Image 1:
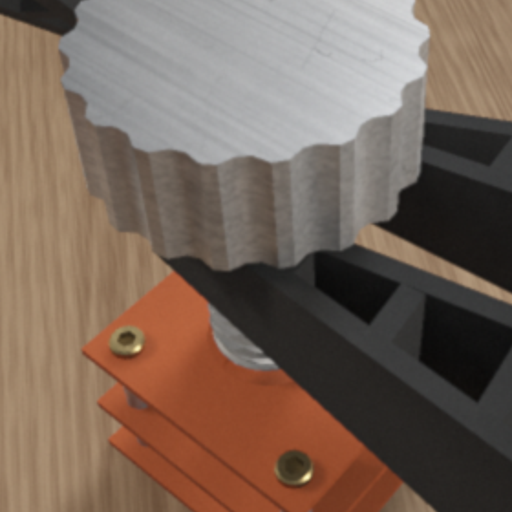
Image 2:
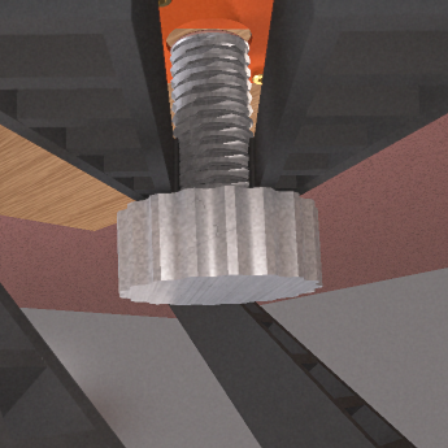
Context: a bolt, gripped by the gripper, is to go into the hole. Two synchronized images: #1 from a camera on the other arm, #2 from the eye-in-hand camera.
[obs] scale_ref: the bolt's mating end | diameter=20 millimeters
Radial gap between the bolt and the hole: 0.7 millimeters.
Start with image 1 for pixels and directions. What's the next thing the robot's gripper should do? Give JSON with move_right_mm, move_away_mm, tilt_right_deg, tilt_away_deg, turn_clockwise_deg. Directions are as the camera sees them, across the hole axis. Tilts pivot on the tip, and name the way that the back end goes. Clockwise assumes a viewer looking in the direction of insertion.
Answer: {"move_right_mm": 0.1, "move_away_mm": -0.1, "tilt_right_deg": 0, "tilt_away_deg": -2, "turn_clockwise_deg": 0}
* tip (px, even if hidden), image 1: (269, 326)
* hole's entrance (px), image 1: (270, 332)
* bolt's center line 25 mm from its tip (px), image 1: (261, 226)
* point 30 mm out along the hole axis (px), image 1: (262, 216)
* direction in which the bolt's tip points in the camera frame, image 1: [-0.02, 0.71, 0.70]
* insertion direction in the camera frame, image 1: [-0.03, 0.68, 0.73]
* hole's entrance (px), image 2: (209, 41)
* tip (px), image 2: (209, 47)
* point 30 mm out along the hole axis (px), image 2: (217, 157)
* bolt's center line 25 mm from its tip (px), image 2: (213, 145)
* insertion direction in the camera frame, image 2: [-0.07, -0.99, 0.15]
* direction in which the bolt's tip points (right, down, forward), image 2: [-0.04, -0.99, 0.13]
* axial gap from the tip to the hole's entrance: 1.5 mm
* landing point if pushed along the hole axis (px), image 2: (208, 42)
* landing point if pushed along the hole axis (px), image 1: (270, 331)
